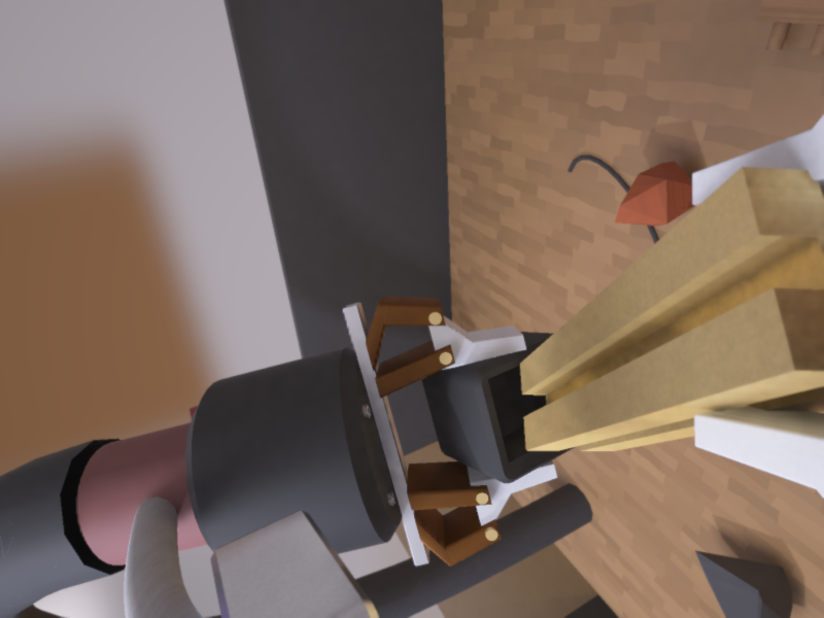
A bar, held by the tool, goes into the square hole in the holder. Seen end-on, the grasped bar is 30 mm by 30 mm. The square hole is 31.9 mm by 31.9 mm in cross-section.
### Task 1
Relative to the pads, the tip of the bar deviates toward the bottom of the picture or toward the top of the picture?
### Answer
Down
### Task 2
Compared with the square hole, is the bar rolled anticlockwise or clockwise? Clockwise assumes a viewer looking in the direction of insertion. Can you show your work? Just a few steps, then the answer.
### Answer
Across its tip, its midline runs from (561, 364) to (569, 450)
Matched to the square hole, that would run from (545, 367) to (585, 447)
So it's rolled about 22° clockwise
Answer: Clockwise
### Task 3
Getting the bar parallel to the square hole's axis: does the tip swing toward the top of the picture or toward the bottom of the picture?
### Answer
Up
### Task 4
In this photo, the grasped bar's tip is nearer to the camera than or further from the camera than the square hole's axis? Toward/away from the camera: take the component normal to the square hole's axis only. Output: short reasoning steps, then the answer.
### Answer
Tip at (565, 406), square hole at (532, 405)
Gap along the axis ≈ 12.7 mm
Pushed straight in, it lands at (540, 400)
Its miss has a component of 7.3 px further from the camera
Scale that way ≈ 2.1 px/mm
Offset = 7.3 / 2.1 = 3.5 mm
Answer: Further
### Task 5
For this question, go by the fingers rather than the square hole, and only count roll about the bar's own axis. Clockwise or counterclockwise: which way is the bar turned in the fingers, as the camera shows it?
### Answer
clockwise
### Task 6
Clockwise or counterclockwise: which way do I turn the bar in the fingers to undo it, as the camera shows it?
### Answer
counterclockwise
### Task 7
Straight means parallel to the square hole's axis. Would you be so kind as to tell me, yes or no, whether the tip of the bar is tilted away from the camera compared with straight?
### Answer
Yes
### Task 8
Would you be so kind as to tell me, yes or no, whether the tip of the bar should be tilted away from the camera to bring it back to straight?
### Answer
No
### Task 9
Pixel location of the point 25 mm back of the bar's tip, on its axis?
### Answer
(594, 392)
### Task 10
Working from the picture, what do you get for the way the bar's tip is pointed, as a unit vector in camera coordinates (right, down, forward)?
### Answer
[-0.08, 0.34, 0.94]
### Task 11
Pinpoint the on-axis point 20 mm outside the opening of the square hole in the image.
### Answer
(571, 414)
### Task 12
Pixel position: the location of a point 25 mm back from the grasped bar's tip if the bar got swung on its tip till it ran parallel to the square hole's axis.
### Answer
(624, 419)
